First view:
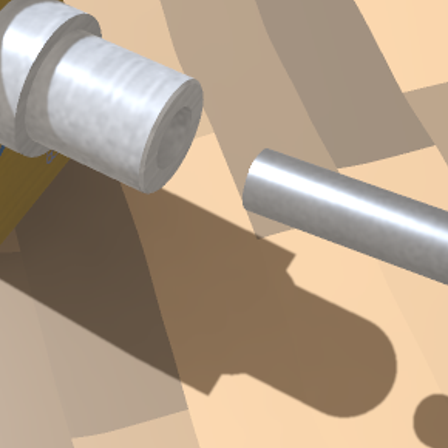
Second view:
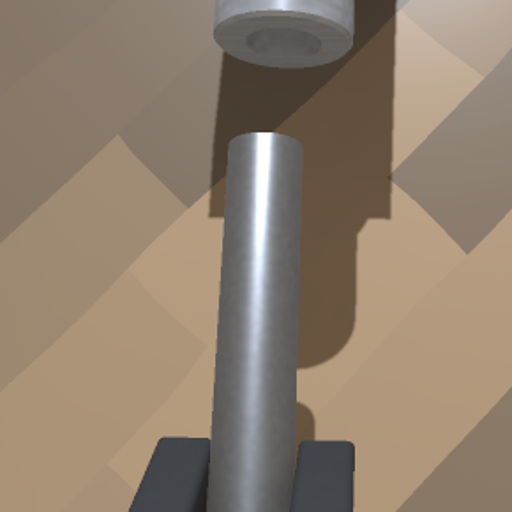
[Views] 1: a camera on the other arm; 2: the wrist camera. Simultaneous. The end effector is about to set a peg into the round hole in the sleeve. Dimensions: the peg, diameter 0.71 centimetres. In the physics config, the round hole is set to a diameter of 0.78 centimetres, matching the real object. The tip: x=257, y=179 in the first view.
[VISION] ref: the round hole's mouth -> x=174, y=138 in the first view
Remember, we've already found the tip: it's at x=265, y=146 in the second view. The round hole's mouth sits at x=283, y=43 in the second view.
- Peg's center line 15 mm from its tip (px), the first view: x=386, y=225
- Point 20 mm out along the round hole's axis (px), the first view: x=334, y=211
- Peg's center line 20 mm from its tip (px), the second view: x=256, y=357
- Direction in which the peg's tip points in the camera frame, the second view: [0.00, -0.93, 0.37]
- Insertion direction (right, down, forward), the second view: [0.01, -0.96, 0.27]
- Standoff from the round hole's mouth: 11 mm
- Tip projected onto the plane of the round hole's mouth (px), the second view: x=270, y=39
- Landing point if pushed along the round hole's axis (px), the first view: x=169, y=139
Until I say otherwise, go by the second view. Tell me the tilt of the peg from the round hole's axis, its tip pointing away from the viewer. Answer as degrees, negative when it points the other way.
6
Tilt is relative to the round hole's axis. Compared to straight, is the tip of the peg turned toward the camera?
No
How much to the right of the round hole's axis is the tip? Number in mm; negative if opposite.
-1
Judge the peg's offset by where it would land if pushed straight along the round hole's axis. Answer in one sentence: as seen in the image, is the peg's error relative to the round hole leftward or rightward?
Its error is leftward.
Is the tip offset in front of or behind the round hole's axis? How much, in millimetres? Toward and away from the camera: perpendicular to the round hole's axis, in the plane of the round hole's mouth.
1 mm in front
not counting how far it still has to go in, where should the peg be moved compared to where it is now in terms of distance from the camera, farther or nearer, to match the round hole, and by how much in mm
farther, 1 mm
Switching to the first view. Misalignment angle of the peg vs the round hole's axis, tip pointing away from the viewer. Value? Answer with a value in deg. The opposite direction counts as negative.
4
